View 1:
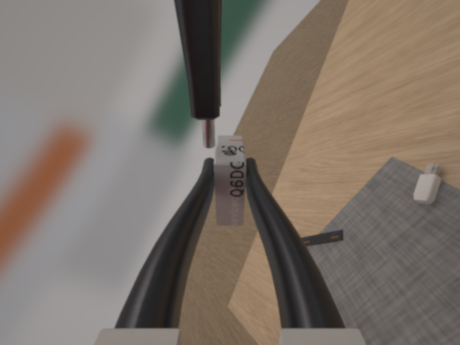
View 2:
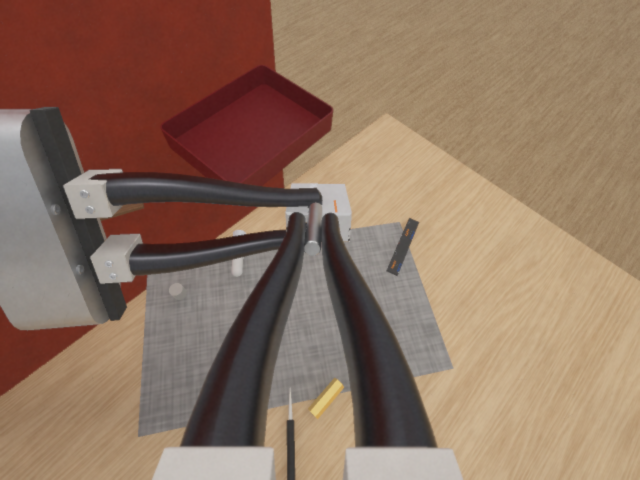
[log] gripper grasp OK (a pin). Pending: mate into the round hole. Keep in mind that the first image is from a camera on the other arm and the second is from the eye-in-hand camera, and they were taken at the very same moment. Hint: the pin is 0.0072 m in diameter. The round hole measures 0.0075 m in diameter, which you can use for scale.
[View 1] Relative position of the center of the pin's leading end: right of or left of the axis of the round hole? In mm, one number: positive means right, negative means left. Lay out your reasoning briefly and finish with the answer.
Tip at [209, 145], round hole at [230, 152]
Gap along the axis ≈ 2.0 mm
Pushed straight in, it lands at [209, 148]
Its miss has a component of 20.9 px left
Scale that way ≈ 1.67 px/mm
Offset = 20.9 / 1.67 = 12.5 mm
Answer: -12.5

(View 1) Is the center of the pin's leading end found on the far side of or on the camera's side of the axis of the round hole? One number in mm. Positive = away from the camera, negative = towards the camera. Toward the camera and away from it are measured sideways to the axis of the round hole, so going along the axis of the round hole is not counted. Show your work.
View 1: tip at [209, 145], round hole at [230, 152]
View 2: tip at [315, 208], round hole at [308, 228]
Let g be the gap along the axis, d the offset away from view 1's camera, and s the offset to the right in view 1
s ≈ -12.5 mm
In view 1 it looks 3.8 mm out along the axis: 0.87 g + 0.5 d + 0.03 s = 3.8
In view 2 it looks 3.6 mm across the axis (right is positive): 1.0 d + 0.1 s = 3.6
Solving: g = 2.0 mm, d = 4.8 mm
Answer: 4.8

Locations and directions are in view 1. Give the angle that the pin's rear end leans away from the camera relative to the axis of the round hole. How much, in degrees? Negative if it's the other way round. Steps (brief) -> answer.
If it were straight, the pin would be seen about 62° from end-on
It's seen about 60° from end-on
Its rear end leans 62 - 60 = 2° towards the camera, so its tip points away from the camera
Answer: -2
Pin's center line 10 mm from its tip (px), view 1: [208, 130]
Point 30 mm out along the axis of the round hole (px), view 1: [230, 101]
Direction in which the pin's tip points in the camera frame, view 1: [-0.02, 0.80, 0.60]
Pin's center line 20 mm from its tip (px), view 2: [314, 225]
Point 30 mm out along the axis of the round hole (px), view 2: [306, 257]
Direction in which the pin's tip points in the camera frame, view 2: [0.03, -0.49, 0.87]
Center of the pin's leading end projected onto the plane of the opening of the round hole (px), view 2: [315, 207]

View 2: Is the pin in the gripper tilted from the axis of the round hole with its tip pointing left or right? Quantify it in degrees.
2° right

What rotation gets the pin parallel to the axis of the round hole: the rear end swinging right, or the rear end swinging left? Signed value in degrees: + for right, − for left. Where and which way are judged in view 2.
2
